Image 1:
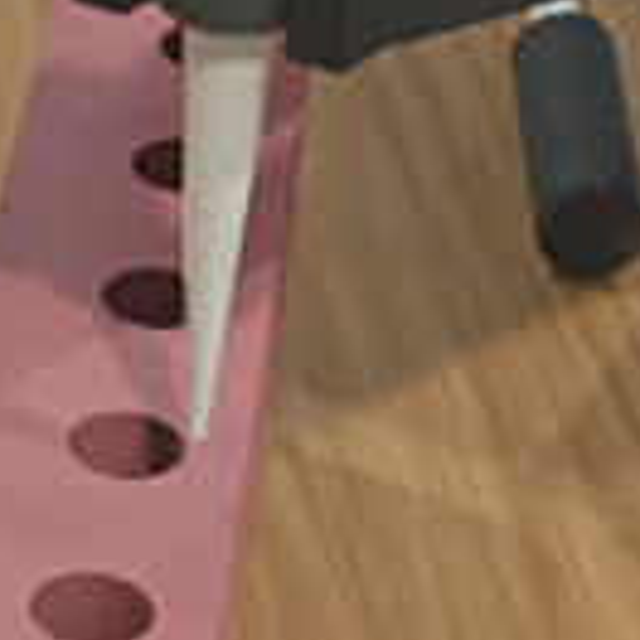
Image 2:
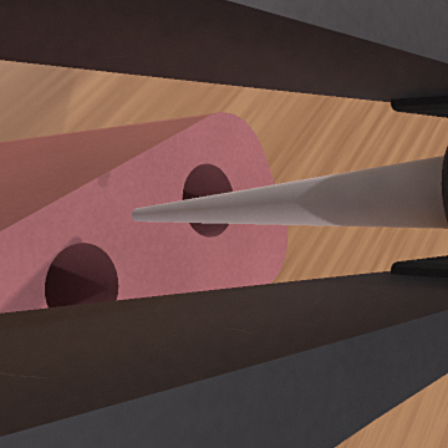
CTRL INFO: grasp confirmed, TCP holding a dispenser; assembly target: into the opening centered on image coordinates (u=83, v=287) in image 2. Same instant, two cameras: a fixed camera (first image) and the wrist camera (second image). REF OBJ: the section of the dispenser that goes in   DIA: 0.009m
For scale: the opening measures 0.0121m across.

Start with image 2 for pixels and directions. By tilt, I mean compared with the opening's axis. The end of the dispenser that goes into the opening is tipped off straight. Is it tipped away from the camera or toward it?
toward
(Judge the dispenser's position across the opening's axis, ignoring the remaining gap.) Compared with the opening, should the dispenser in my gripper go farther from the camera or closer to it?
It should go closer to the camera.
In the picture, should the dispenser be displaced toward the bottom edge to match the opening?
Yes
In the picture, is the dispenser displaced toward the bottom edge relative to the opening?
No
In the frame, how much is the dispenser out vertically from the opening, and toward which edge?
9 mm, toward the top edge
